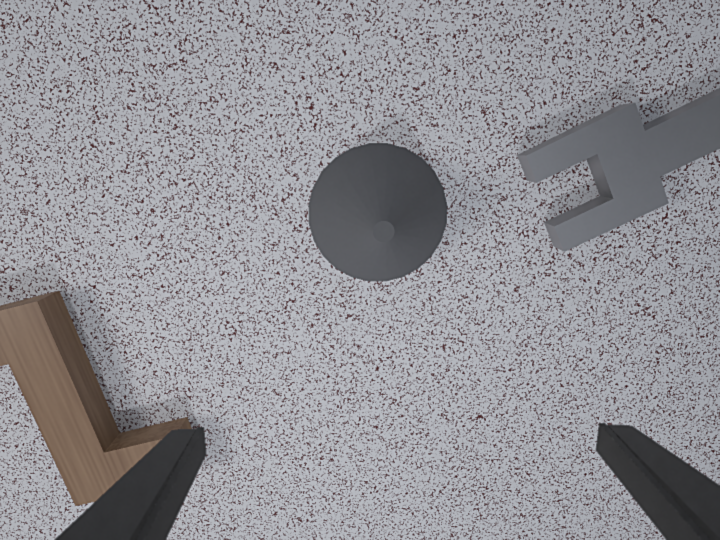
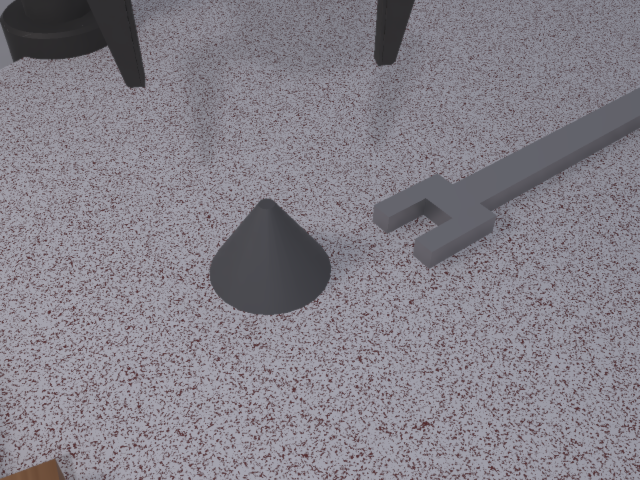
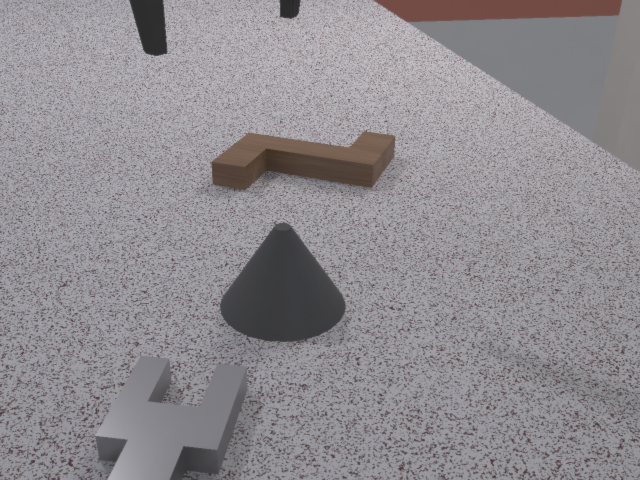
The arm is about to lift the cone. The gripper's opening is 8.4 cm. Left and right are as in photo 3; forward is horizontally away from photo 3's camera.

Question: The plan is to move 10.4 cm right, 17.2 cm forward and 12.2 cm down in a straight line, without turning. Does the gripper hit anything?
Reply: Yes
